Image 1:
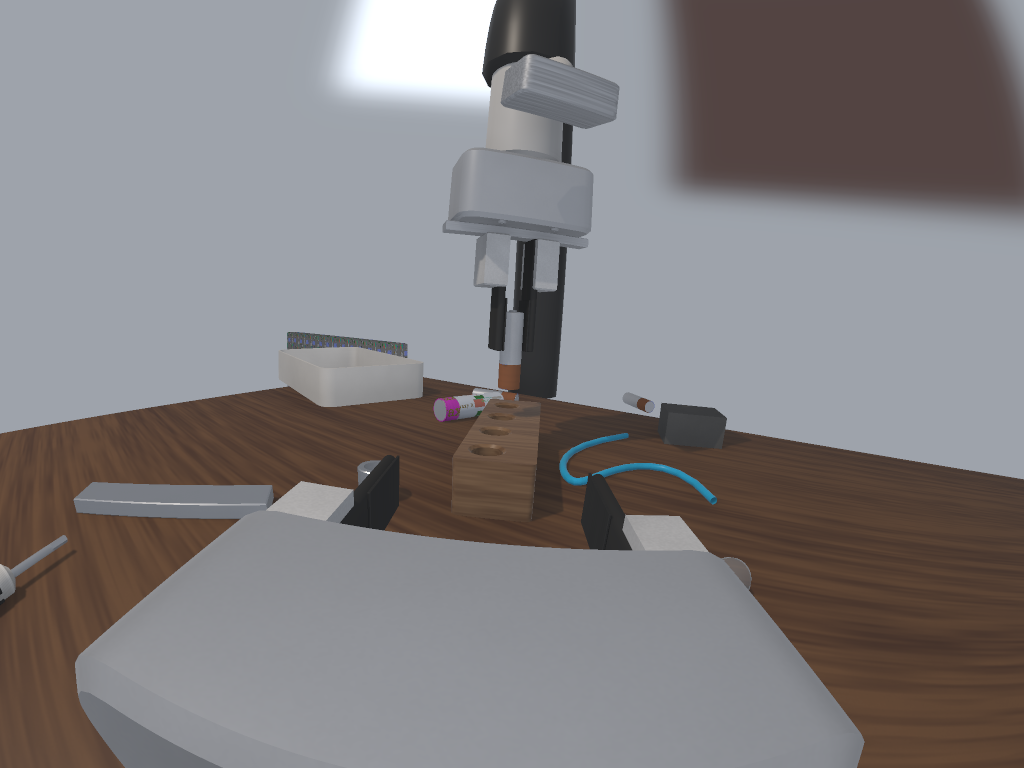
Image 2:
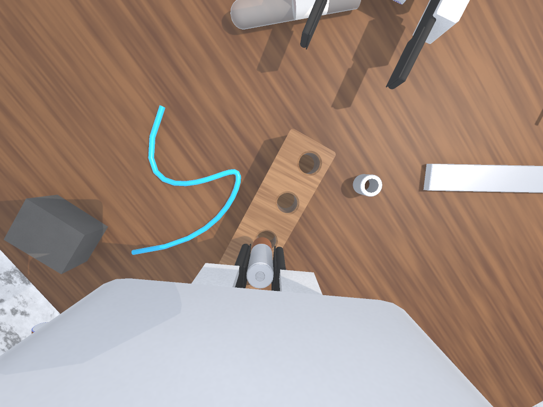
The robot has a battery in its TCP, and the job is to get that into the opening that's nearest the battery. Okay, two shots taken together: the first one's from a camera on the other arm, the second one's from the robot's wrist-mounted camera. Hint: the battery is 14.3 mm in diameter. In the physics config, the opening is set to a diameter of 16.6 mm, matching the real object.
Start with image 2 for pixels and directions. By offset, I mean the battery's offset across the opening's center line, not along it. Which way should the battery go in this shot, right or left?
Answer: It should go right.

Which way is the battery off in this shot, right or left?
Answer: It's off to the left.

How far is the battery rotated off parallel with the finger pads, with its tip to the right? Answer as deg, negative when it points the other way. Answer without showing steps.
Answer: -1

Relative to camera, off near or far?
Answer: Near

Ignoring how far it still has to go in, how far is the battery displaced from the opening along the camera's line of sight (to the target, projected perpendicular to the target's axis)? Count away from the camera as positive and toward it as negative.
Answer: -2.3 mm

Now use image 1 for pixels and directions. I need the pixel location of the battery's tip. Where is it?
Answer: (508, 388)

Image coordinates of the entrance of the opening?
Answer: (501, 416)

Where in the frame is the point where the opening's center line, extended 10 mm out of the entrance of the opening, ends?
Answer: (502, 402)

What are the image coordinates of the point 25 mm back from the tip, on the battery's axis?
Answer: (510, 350)

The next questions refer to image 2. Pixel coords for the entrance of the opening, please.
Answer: (266, 241)

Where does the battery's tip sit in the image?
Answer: (261, 246)

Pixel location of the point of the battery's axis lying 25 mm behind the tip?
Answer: (261, 258)

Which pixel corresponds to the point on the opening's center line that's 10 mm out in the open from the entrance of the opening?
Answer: (265, 245)

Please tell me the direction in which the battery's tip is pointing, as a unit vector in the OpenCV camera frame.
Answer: [-0.02, -0.12, 0.99]

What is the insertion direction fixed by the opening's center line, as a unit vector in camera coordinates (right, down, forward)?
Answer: [0.00, -0.15, 0.99]

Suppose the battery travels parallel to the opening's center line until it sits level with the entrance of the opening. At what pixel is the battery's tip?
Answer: (262, 238)

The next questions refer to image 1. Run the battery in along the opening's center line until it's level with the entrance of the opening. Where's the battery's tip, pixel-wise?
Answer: (506, 417)

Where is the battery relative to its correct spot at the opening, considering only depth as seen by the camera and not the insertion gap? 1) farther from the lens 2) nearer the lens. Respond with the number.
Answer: 2
